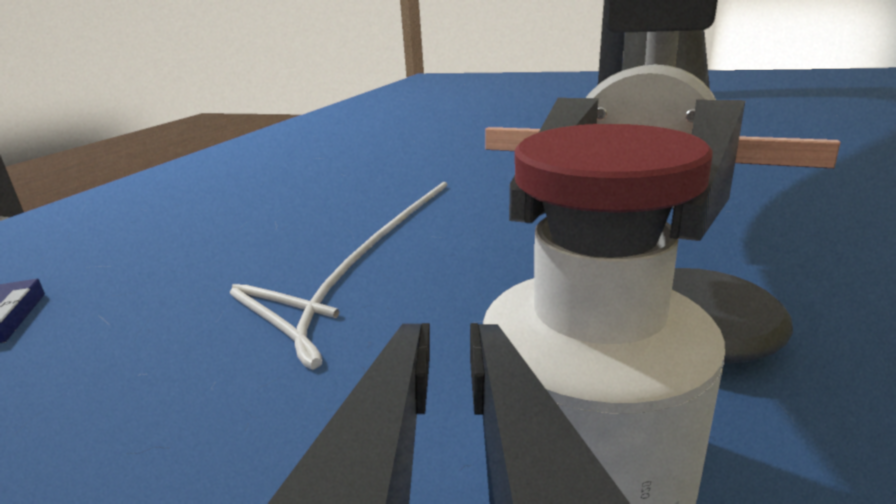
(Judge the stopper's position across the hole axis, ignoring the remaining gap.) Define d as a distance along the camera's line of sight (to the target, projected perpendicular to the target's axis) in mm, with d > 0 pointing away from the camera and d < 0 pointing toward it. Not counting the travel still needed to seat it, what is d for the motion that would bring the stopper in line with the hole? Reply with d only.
4
